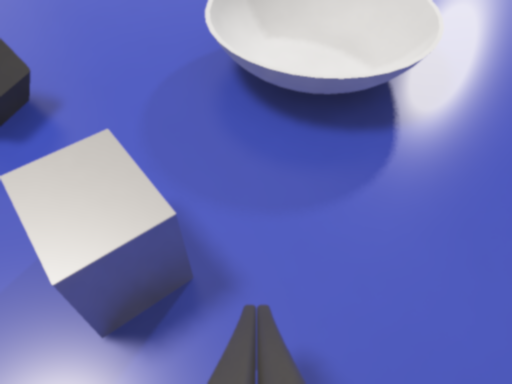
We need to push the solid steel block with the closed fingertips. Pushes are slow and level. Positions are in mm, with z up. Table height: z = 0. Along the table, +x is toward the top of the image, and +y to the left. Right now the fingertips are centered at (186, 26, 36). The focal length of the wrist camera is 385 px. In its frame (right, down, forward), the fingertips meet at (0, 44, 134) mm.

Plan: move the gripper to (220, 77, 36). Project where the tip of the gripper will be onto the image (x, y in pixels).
(129, 237)

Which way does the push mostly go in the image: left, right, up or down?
left

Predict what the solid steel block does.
It slides along with almost no turn.

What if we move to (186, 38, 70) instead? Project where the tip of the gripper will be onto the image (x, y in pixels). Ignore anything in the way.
(213, 275)

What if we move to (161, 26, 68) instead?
(256, 372)

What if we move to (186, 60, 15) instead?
(169, 340)

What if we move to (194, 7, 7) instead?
(301, 328)
